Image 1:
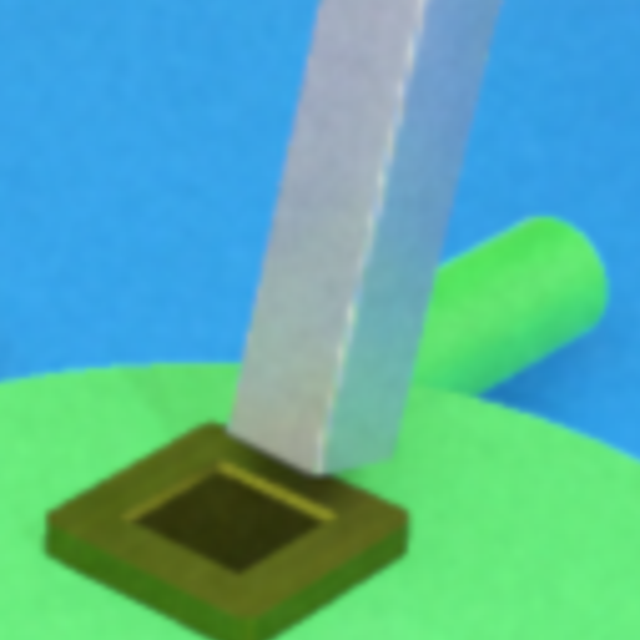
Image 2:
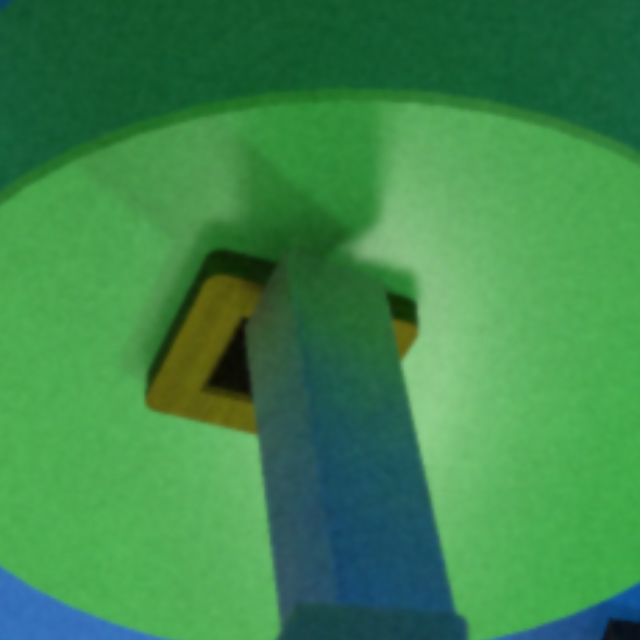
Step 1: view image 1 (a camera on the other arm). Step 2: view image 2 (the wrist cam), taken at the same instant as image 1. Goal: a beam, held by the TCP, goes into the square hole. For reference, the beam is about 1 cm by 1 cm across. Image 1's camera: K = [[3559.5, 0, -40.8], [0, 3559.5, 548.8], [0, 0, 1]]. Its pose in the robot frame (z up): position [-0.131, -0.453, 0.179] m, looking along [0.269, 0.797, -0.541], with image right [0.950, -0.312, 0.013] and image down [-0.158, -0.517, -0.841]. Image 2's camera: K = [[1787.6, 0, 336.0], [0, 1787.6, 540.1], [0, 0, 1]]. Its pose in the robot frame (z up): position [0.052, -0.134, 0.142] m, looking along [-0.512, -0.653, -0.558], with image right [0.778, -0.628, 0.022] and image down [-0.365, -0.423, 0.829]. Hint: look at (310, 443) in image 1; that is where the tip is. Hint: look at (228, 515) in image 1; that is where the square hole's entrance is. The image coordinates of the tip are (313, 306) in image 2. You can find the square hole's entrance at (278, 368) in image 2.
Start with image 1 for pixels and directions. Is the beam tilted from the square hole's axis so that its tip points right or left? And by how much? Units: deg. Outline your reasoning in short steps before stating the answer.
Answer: Tip at (310, 443)
30 mm back along its center line: (391, 84)
If it were straight, that would be at (336, 103)
The difference has a component of 55.2 px right
At about 13.18 px/mm, that's 55.2 / 13.18 = 4.2 mm
Its tail end leans asin(4.2 / 30) = 8° that way, so its tip points left
Answer: Left, 8°
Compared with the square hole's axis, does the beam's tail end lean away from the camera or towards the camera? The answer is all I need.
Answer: Away
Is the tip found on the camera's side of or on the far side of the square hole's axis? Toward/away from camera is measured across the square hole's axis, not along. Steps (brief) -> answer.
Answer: Image 1: tip at (310, 443), square hole at (228, 515)
Image 2: tip at (313, 306), square hole at (278, 368)
Let g be the gap along the axis, d the offset away from image 1's camera, and s the offset to the right in image 1
s ≈ 6.0 mm
In image 1 it looks 6.2 mm out along the axis: 0.85 g + 0.53 d - 0.01 s = 6.2
In image 2 it looks -5.7 mm out along the axis: 0.77 g - 0.61 d - 0.17 s = -5.7
Solving: g = 1.4 mm, d = 9.5 mm
Answer: Far side
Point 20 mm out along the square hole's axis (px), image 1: (242, 290)
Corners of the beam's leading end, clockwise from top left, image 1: (223, 428), (303, 413), (396, 458), (316, 475)
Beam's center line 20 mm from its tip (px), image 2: (337, 446)
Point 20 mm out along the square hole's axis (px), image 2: (279, 539)
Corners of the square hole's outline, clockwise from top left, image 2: (244, 320), (353, 347), (310, 414), (206, 389)
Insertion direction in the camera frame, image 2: [-0.02, -0.83, 0.56]
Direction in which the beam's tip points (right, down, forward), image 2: [-0.11, -0.68, 0.73]
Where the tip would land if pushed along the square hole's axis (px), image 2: (313, 294)
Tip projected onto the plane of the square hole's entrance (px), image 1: (308, 458)
